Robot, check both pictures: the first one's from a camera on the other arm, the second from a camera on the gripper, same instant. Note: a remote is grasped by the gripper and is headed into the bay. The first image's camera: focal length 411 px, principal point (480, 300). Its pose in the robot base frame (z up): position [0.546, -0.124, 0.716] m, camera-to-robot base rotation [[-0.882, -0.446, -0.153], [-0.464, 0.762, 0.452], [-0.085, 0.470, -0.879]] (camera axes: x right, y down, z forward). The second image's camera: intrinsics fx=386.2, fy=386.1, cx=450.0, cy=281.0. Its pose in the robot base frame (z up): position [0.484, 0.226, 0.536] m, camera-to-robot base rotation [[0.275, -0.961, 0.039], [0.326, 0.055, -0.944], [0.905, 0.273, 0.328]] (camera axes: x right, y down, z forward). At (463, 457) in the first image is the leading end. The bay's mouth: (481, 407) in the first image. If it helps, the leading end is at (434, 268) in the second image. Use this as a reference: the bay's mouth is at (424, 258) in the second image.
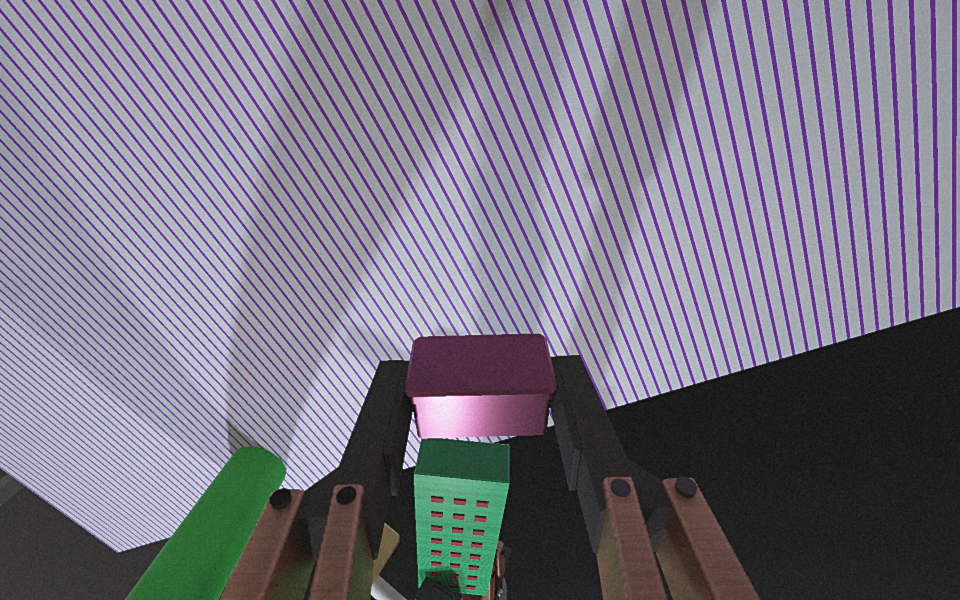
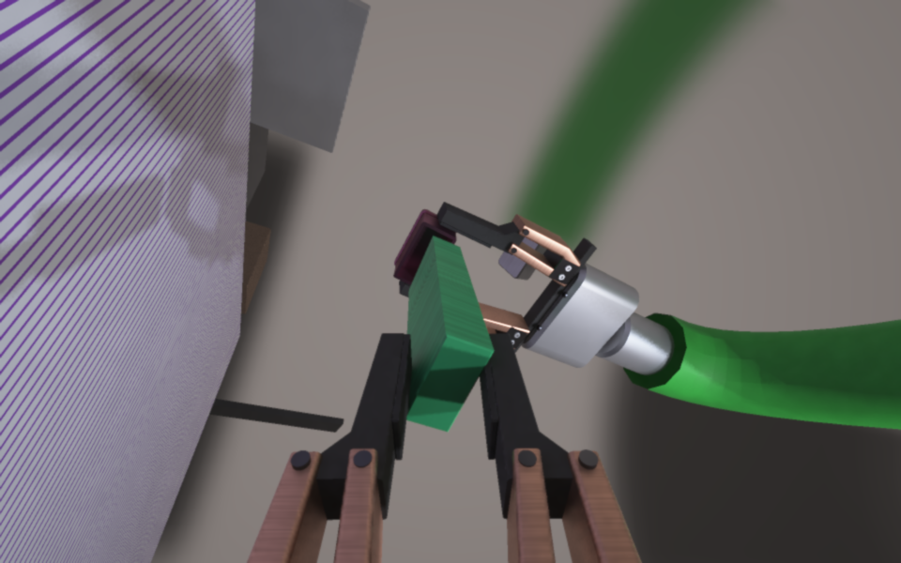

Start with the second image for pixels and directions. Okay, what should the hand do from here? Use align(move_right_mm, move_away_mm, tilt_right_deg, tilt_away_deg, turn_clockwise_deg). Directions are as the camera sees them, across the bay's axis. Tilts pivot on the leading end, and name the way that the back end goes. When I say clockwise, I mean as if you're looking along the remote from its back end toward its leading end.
align(-6.4, 5.5, -3, 4, 5)
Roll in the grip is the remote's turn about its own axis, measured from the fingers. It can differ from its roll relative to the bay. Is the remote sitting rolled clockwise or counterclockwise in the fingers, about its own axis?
clockwise
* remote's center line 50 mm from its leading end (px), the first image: (458, 520)
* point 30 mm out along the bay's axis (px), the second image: (422, 278)
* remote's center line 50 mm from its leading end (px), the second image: (438, 305)
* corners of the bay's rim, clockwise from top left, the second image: (424, 225), (453, 240), (424, 288), (396, 275)
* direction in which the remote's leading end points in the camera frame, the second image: [-0.08, -0.39, 0.92]
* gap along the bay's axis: 26.7 mm
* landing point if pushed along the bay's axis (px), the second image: (434, 251)
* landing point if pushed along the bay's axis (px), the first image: (460, 415)
